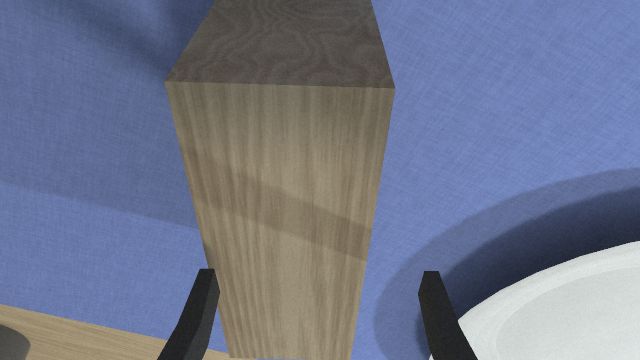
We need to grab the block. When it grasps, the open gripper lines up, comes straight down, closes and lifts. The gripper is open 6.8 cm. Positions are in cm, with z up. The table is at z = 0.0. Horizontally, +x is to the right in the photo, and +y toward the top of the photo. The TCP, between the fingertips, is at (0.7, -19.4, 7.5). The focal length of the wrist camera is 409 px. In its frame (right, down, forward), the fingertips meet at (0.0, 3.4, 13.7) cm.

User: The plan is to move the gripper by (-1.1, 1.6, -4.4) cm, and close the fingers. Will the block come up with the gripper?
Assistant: Yes.
